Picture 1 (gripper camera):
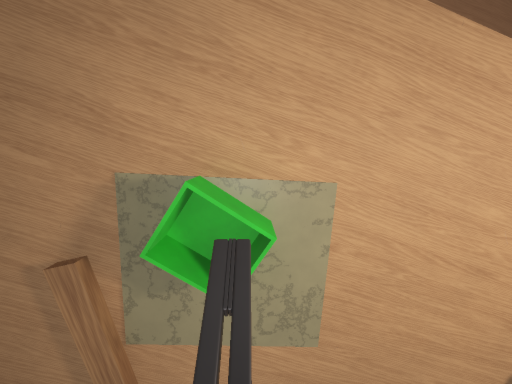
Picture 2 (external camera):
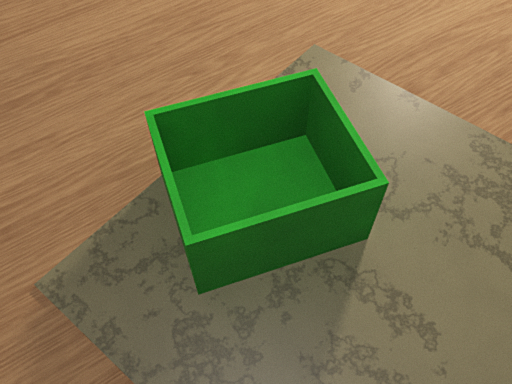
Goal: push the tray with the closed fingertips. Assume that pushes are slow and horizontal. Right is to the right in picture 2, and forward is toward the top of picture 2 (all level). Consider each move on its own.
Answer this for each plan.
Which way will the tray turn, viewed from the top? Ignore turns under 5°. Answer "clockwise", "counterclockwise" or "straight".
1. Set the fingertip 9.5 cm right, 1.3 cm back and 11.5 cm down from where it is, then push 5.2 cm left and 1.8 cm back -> straight
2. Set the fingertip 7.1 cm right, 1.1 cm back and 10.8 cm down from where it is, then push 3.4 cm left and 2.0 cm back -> straight
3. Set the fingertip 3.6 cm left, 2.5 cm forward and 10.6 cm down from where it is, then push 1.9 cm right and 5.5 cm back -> counterclockwise
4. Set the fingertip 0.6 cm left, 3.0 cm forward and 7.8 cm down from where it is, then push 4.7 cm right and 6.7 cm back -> clockwise
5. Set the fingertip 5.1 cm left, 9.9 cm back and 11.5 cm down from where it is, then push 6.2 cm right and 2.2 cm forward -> counterclockwise
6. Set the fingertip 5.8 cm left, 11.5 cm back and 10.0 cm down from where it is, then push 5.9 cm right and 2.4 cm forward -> counterclockwise
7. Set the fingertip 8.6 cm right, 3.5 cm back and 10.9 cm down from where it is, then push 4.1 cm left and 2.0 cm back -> clockwise
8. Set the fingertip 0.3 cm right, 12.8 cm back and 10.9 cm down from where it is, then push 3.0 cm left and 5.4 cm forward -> clockwise
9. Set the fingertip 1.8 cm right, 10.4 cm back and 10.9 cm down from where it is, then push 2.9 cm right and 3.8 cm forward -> counterclockwise
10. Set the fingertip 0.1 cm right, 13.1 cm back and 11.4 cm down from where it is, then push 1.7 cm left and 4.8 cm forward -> clockwise
